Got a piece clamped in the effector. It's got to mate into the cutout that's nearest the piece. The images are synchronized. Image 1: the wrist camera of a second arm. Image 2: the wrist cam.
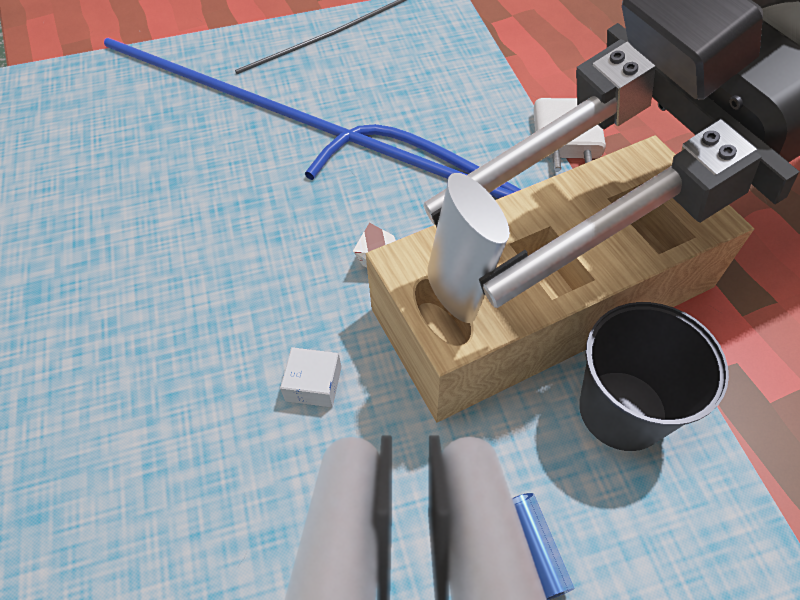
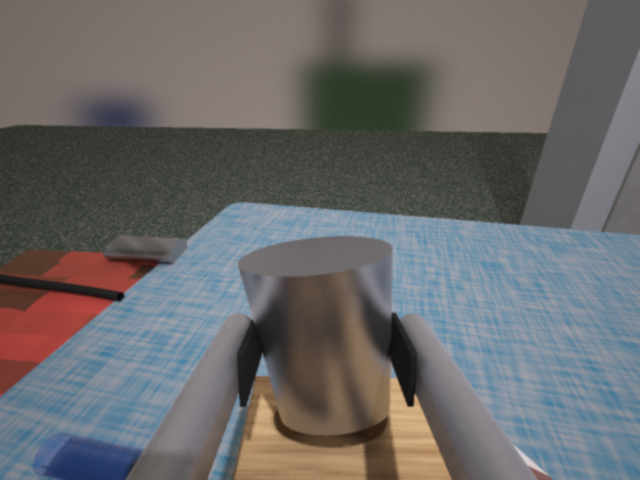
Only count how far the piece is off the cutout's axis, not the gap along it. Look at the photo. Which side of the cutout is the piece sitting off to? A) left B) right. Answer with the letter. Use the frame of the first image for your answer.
B
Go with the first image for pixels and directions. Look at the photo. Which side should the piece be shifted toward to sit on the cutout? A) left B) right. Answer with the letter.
A
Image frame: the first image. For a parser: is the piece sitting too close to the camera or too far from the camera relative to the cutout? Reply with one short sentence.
It is too far from the camera.
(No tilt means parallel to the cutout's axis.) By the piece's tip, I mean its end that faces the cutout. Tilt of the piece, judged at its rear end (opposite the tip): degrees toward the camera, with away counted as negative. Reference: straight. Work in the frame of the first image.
3°
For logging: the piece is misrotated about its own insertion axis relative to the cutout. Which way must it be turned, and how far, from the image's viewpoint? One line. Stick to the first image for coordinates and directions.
clockwise 3 degrees
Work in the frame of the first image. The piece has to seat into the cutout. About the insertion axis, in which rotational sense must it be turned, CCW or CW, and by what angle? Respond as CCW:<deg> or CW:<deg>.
CW:3
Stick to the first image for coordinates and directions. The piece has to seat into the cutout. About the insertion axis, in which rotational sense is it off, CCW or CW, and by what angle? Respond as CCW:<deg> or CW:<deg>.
CCW:3
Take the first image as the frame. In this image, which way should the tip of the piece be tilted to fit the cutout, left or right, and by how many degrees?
Right, 7 degrees
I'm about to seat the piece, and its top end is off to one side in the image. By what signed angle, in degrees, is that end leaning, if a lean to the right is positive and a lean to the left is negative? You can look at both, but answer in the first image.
7°
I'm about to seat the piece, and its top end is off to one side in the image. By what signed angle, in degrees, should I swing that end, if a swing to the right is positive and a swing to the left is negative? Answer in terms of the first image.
-7°
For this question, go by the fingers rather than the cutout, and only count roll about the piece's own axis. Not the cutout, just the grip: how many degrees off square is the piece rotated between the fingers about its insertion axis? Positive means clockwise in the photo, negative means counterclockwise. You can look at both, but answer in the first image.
-2°
